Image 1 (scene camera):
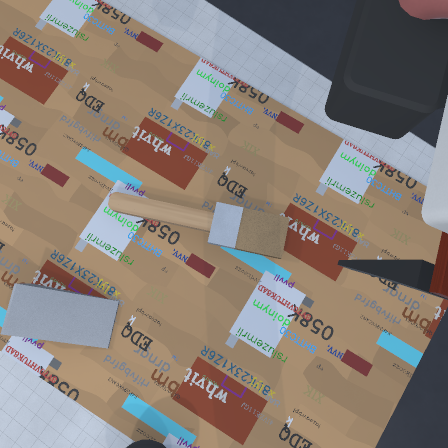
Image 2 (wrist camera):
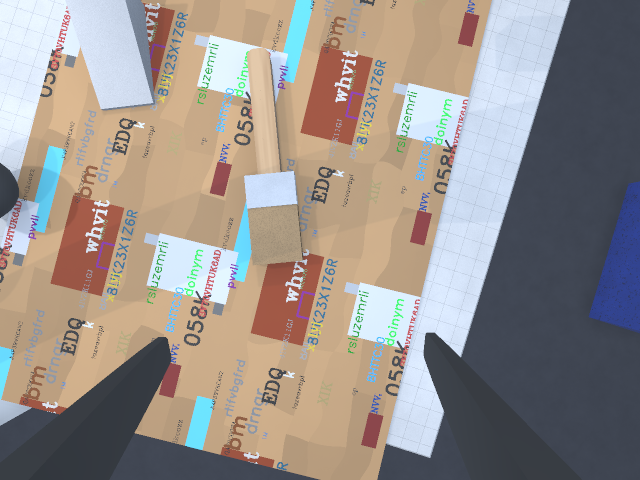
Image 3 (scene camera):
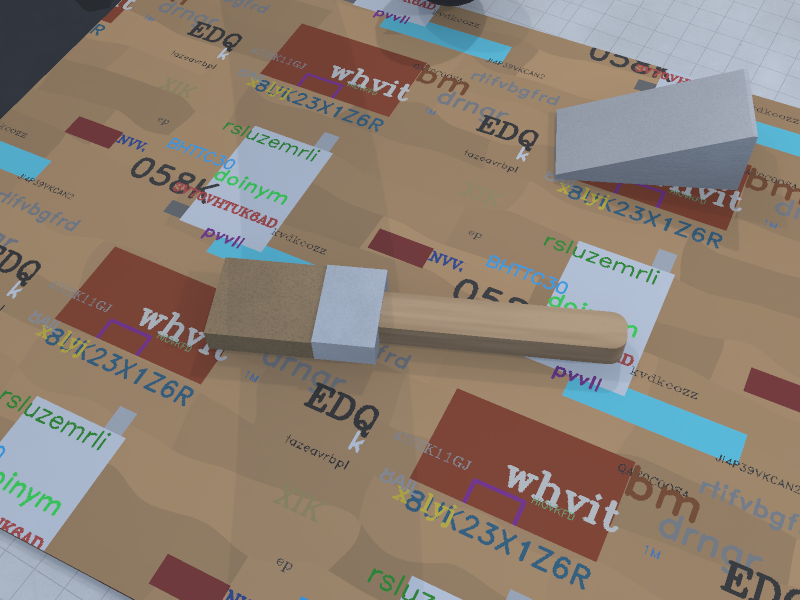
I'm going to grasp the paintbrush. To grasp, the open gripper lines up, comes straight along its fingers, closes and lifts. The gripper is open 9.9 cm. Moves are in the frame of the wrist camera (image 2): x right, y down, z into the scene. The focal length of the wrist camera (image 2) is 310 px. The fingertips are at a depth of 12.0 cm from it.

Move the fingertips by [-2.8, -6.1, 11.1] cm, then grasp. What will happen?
The fingers miss it, and close on air.

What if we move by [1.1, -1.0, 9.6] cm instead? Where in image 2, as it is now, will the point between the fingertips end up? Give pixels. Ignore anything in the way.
[322, 284]
